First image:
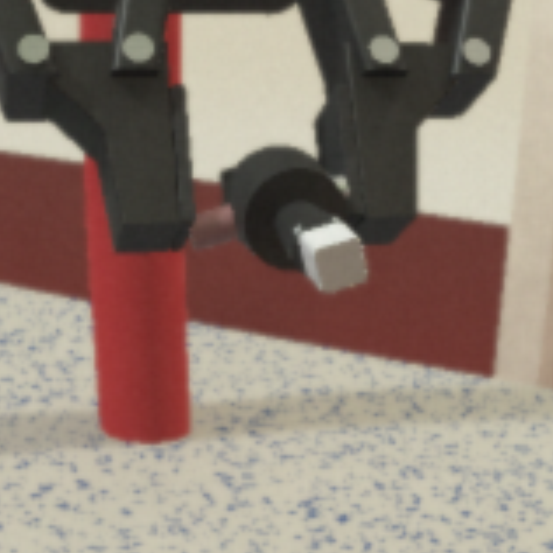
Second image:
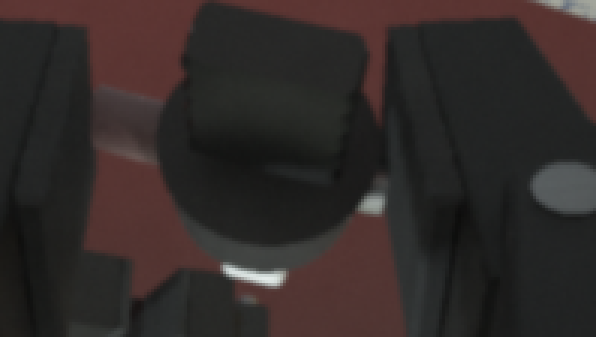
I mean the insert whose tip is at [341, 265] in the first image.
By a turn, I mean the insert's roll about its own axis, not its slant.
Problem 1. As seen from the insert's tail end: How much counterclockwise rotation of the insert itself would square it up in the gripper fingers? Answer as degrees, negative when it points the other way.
15
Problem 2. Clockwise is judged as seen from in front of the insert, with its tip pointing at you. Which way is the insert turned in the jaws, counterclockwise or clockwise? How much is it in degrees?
15° counterclockwise
